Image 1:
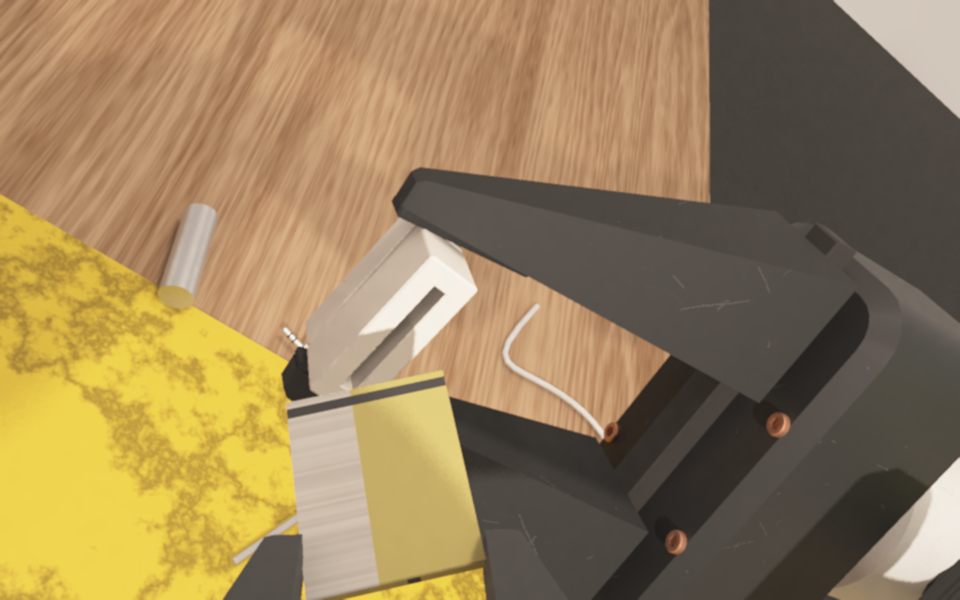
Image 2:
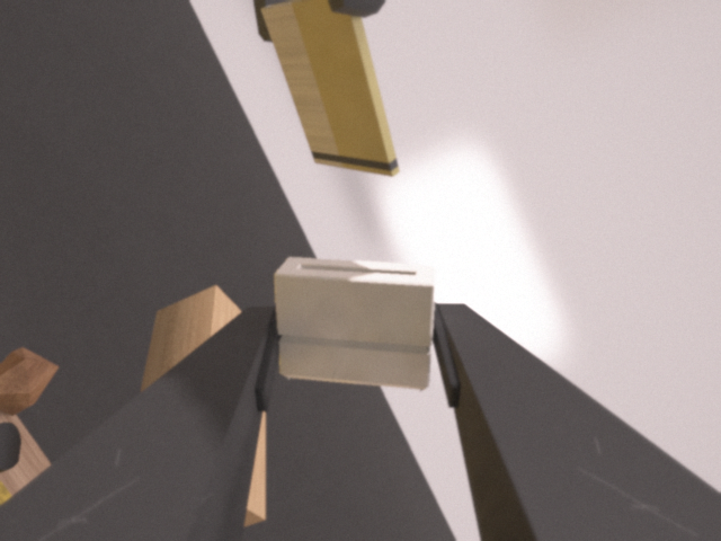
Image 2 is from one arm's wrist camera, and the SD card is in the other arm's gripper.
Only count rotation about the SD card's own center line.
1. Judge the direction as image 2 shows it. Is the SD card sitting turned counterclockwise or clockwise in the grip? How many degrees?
7.9° counterclockwise
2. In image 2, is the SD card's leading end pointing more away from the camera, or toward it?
away
